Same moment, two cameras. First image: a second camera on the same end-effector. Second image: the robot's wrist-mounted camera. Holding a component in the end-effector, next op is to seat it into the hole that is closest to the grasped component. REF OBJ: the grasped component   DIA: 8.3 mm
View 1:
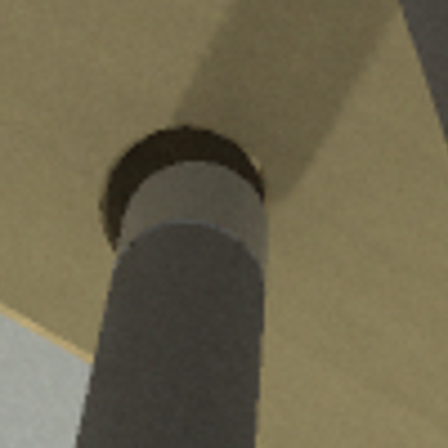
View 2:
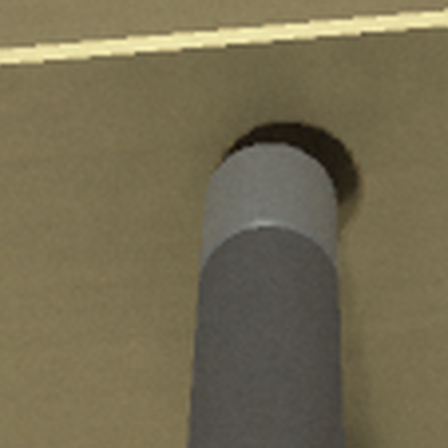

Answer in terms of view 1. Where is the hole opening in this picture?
(185, 205)
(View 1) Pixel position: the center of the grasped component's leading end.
(197, 227)
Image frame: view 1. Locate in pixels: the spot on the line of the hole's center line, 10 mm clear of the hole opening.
(184, 246)
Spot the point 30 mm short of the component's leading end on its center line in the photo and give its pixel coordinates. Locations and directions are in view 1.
(173, 395)
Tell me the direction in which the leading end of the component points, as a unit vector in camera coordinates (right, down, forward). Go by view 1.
[-0.01, -0.27, 0.96]
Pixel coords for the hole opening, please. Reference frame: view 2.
(287, 190)
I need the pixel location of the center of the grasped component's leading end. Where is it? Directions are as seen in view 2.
(270, 199)
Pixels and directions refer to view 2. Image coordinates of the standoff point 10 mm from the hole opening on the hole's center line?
(286, 262)
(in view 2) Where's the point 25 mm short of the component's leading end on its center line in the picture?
(267, 375)
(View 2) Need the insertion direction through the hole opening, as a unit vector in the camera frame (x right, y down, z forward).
[0.02, -0.36, 0.93]
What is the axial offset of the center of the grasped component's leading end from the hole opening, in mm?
1.9 mm
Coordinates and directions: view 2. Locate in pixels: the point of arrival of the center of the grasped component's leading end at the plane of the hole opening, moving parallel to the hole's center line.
(270, 186)
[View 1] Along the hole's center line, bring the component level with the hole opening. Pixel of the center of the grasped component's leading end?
(197, 220)
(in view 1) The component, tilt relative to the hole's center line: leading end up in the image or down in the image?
up
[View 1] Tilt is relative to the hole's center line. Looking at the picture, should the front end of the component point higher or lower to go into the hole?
lower
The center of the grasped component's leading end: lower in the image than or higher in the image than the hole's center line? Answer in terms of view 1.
lower
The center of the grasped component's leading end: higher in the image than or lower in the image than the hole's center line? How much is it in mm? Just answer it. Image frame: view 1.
lower, 0.8 mm
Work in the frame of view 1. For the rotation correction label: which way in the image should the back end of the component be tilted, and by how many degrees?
Right, 2.2°
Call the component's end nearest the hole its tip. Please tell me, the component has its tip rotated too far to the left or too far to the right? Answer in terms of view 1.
Too far to the right.
